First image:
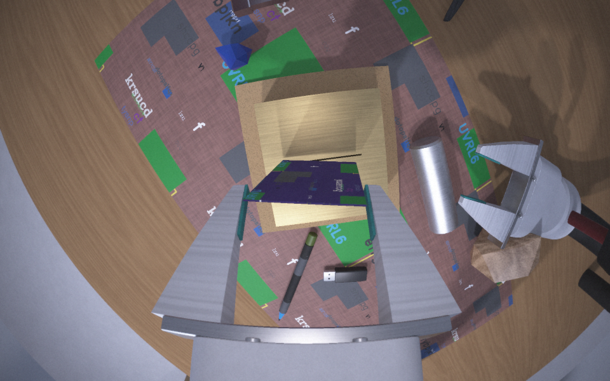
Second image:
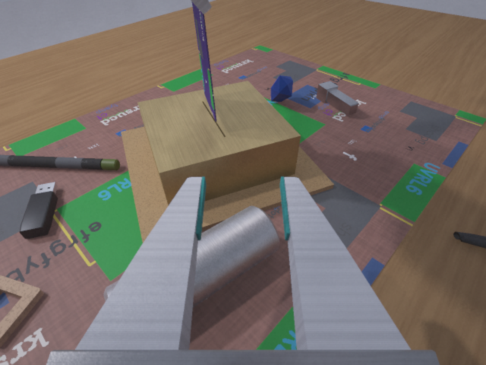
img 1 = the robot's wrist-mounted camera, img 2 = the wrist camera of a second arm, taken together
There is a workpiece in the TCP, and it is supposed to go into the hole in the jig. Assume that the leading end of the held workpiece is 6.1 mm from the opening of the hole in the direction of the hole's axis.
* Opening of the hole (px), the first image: (326, 159)
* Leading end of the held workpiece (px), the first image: (319, 161)
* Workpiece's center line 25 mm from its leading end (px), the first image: (316, 169)
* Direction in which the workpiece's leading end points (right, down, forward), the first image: [0.12, -0.31, 0.94]
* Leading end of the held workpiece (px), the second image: (210, 107)
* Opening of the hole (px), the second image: (212, 117)
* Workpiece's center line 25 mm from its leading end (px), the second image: (205, 73)
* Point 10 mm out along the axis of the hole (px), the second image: (211, 105)
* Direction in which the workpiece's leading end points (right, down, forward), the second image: [0.06, 0.80, 0.60]
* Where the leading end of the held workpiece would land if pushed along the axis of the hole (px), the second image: (210, 114)
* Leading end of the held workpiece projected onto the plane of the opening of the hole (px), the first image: (318, 159)
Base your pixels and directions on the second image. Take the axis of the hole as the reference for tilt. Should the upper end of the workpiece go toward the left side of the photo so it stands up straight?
No
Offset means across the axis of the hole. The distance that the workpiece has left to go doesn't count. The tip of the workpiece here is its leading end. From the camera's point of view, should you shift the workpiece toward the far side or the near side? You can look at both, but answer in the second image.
The near side
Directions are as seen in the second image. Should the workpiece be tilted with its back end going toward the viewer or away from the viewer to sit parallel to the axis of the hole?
Toward
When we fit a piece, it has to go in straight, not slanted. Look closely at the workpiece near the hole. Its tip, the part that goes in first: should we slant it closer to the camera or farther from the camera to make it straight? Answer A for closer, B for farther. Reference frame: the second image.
B
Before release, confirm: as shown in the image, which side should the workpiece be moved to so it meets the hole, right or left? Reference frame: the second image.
Right
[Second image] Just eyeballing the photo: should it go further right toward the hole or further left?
It should go further right.
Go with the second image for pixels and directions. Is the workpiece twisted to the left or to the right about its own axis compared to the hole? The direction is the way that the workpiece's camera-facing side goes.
Left
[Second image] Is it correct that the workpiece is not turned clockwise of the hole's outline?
No
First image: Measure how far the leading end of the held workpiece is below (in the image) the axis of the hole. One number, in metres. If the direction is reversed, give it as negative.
0.0006
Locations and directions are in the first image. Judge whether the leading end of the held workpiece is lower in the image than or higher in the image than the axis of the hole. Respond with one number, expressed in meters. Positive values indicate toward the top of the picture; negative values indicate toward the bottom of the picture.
-0.0006
